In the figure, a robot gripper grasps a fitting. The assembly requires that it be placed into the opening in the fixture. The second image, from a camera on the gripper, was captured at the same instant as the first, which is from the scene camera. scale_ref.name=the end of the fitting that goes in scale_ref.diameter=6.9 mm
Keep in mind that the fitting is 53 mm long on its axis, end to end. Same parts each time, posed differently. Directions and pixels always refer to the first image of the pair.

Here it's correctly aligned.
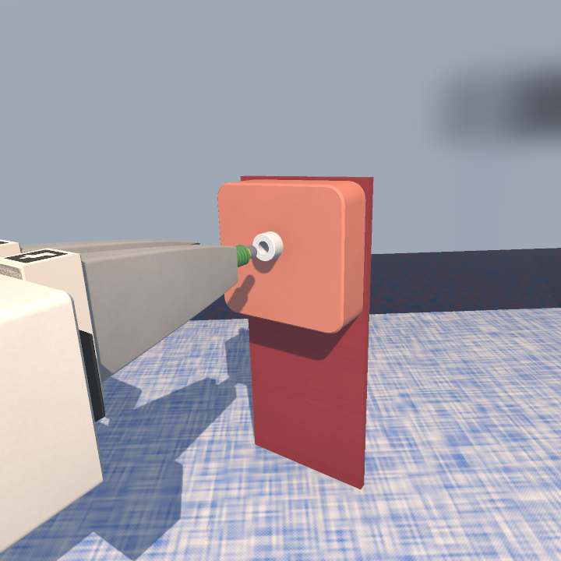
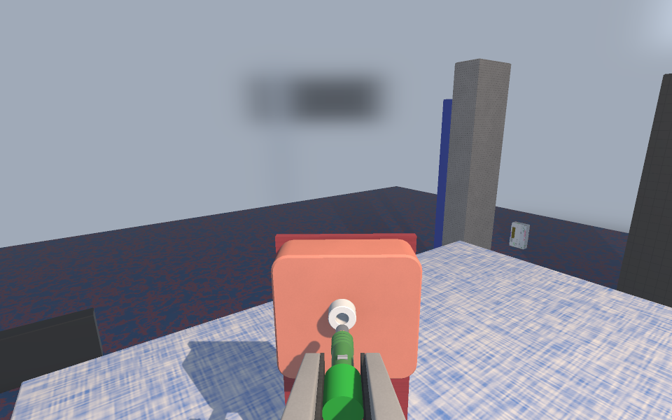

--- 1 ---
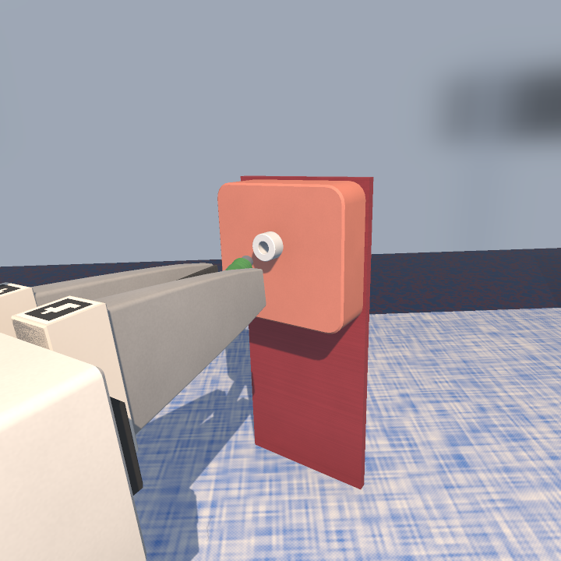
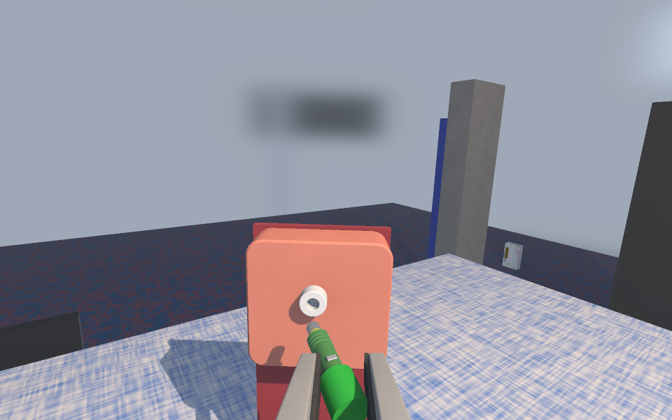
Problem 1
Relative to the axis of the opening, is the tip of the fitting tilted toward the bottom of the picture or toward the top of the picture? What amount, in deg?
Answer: up, 14.7°
